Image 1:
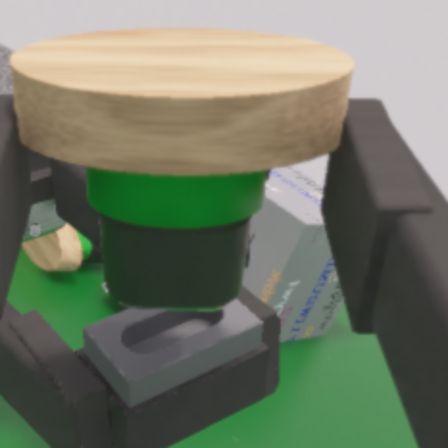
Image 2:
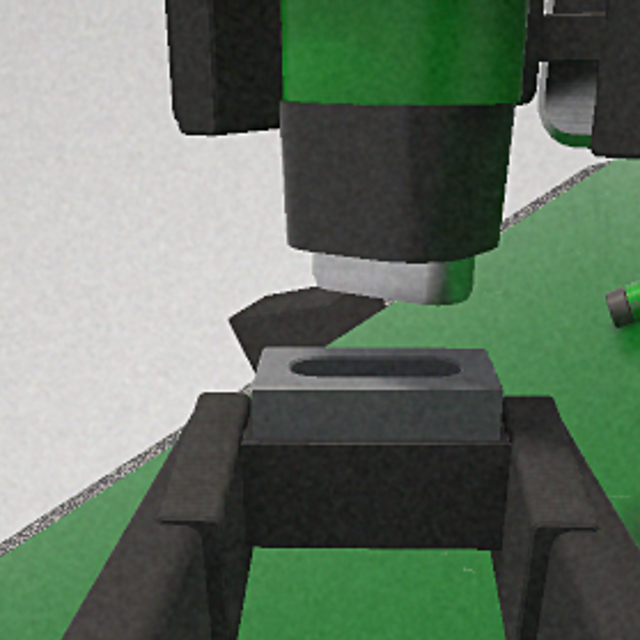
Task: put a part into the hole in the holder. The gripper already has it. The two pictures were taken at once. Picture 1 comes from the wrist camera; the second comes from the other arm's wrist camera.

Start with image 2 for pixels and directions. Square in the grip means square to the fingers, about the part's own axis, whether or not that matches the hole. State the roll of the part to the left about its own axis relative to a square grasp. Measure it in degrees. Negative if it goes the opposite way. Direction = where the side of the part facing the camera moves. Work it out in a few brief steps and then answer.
Across its tip, its midline runs from [324, 281] to [462, 301]
Square in the fingers, that would run from [324, 281] to [462, 301]
So it's rolled about 0°
Answer: 0
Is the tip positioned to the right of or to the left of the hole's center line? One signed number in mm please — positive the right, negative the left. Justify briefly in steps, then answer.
Tip at [390, 290], hole at [375, 366]
Gap along the axis ≈ 10.2 mm
Pushed straight in, it lands at [388, 361]
Its miss has a component of 13.2 px to the right
Scale that way ≈ 6.92 px/mm
Offset = 13.2 / 6.92 = 1.9 mm
Answer: 1.9
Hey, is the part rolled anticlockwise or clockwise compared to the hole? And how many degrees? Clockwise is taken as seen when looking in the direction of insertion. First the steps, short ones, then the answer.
Across its tip, its midline runs from [324, 281] to [462, 301]
Matched to the hole, that would run from [309, 291] to [472, 290]
So it's rolled about 35° clockwise
Answer: 35° clockwise
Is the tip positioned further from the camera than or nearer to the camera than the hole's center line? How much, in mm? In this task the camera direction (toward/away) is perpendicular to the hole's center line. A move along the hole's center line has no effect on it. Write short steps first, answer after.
Image 2: tip at [390, 290], hole at [375, 366]
Image 1: tip at [172, 296], hole at [172, 323]
Let g be the gap along the axis, d the offset away from image 2's camera, and s the offset to the right in image 2
s ≈ 1.9 mm
In image 2 it looks 10.4 mm out along the axis: 0.96 g + 0.29 d = 10.4
In image 1 it looks 5.7 mm out along the axis: 0.74 g - 0.56 d - 0.37 s = 5.7
Solving: g = 10.2 mm, d = 2.1 mm
Answer: 2.1 mm further
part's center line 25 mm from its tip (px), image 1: [175, 194]
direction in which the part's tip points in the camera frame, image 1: [0.02, 0.83, 0.56]
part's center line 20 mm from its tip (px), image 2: [395, 136]
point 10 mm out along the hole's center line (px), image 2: [376, 295]
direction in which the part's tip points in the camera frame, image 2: [0.01, 0.88, 0.47]
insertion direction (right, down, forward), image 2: [0.01, 0.88, 0.47]
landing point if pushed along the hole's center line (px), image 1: [170, 332]
